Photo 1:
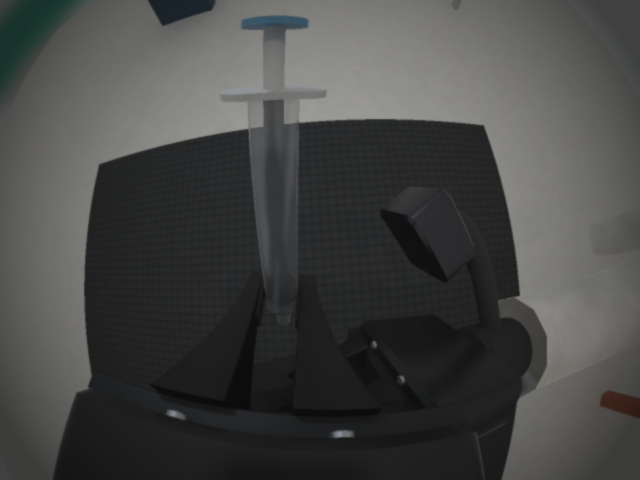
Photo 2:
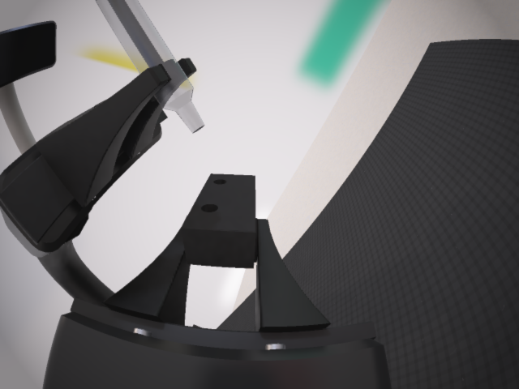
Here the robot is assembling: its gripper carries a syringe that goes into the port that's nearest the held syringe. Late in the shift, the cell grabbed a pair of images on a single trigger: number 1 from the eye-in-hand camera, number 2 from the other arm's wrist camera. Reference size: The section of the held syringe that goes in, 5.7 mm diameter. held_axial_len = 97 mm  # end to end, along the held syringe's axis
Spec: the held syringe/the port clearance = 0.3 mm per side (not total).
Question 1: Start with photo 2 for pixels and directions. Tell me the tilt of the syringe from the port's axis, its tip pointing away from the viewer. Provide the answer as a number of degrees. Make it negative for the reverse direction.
2
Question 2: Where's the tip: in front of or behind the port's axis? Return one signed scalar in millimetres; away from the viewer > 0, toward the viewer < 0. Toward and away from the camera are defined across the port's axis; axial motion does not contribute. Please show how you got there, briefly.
Photo 2: tip at (198, 129), port at (209, 208)
Photo 1: tip at (284, 320), port at (294, 374)
Let g be the gap along the axis, d the offset away from photo 2's camera, and s the offset to the right in photo 2
s ≈ -2.8 mm
In photo 2 it looks 24.0 mm out along the axis: 0.88 g + 0.47 d + 0.01 s = 24.0
In photo 1 it looks 3.1 mm across the axis (right is positive): -0.99 d - 0.14 s = 3.1
Solving: g = 28.8 mm, d = -2.7 mm
Answer: -2.7
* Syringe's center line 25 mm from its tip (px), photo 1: (280, 278)
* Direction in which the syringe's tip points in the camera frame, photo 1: [-0.05, 0.77, 0.64]
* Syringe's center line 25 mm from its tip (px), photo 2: (155, 63)
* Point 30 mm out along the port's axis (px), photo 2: (207, 124)
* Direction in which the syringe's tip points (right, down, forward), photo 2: [0.46, 0.73, 0.51]
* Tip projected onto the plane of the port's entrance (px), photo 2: (202, 212)
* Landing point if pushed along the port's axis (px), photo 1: (302, 375)
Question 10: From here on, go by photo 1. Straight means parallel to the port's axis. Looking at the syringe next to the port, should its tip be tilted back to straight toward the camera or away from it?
Its tip should be tilted back toward the camera.
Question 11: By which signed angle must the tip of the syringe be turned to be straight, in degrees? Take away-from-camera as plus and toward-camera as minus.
-32°
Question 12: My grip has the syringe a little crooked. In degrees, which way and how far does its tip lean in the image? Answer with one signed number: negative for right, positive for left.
6°
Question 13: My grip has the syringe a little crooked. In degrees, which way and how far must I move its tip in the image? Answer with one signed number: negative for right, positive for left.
-6°
